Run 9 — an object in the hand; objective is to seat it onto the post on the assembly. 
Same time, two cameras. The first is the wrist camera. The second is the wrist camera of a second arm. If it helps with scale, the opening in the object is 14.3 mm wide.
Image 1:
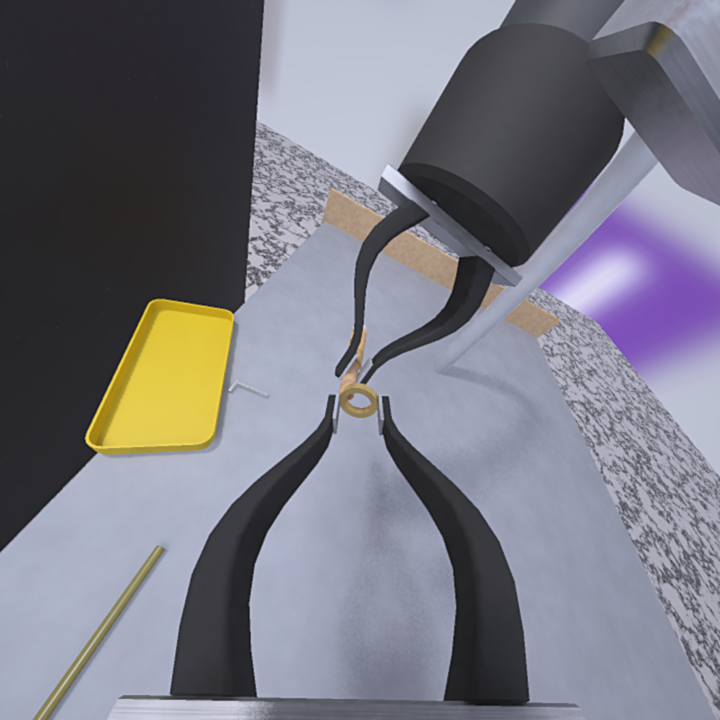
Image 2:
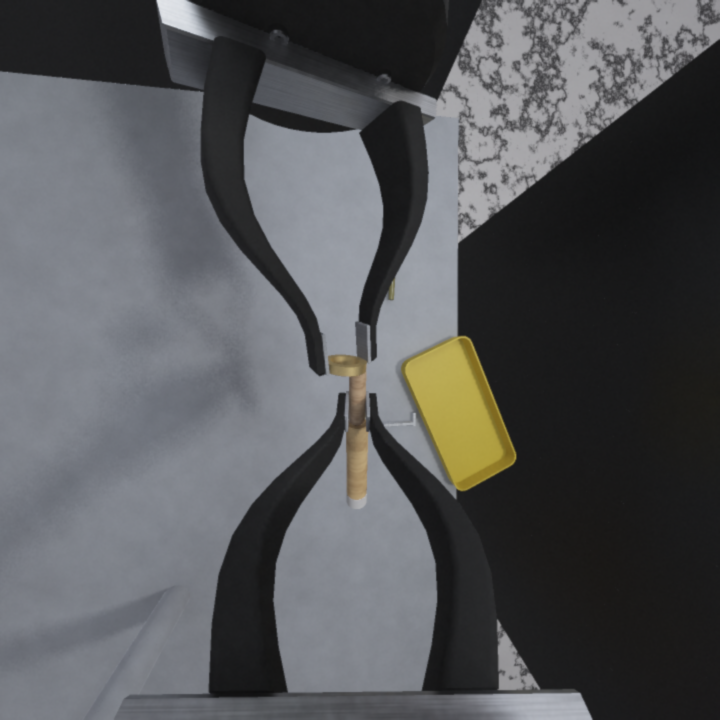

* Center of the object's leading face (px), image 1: [359, 398]
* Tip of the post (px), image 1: [345, 396]
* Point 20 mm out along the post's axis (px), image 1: [340, 422]
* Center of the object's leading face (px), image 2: [344, 369]
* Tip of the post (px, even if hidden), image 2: [357, 368]
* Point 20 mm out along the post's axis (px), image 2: [357, 330]
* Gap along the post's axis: 1.2 mm
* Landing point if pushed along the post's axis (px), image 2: [344, 371]
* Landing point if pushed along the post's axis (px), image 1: [359, 396]
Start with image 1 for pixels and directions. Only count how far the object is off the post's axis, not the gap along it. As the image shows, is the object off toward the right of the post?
Yes
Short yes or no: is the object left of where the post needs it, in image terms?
No
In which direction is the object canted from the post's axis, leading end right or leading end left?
Right
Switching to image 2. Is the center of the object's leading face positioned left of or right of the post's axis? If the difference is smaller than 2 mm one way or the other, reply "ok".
Left
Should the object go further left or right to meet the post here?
right
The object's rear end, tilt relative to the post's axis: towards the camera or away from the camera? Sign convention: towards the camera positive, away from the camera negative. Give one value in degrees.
-3
